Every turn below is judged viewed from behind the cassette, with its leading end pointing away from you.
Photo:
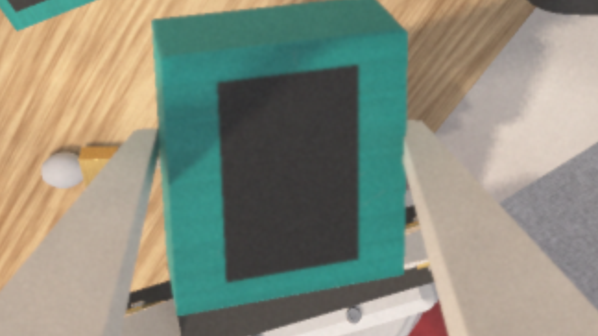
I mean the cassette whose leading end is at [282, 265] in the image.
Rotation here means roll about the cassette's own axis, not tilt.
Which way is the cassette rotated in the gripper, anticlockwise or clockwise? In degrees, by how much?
anticlockwise, 12°
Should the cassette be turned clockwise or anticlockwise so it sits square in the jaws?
clockwise
